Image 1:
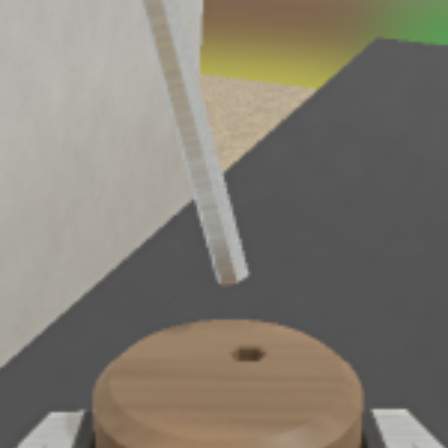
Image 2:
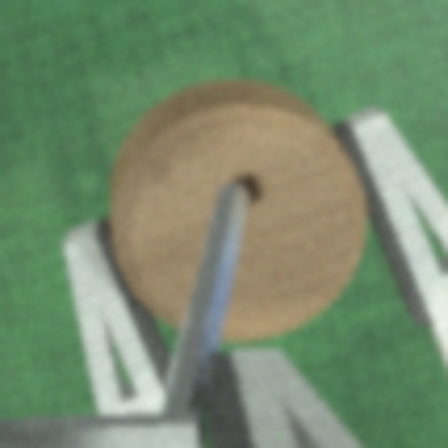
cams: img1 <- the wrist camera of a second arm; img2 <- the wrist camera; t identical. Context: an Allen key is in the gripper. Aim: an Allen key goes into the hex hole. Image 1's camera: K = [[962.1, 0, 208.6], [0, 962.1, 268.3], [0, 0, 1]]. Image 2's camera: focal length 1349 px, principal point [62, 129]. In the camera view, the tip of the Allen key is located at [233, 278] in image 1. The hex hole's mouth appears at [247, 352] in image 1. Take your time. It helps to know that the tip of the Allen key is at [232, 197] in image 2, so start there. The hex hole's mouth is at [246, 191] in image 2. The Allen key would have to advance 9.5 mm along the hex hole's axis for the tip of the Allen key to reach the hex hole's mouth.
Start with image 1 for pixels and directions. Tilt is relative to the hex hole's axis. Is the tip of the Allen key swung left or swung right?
It's swung right.
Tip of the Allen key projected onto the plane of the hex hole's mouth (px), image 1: [234, 339]
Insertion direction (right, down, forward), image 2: [0.01, -0.30, 0.95]
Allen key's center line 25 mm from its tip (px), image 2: [210, 289]
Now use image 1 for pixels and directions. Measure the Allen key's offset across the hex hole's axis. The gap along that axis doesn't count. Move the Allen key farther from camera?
No
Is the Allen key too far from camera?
Yes
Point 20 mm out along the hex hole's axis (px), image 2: [266, 246]
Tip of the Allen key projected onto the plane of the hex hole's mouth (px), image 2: [224, 172]
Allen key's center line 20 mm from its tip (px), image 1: [196, 142]
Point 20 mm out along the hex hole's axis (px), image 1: [246, 217]
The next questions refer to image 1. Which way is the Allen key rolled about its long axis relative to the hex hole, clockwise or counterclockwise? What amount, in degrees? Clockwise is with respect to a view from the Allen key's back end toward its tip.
Hard to tell from this view: somewhere between 14° clockwise and 17° counterclockwise. A closer look or another angle would help.
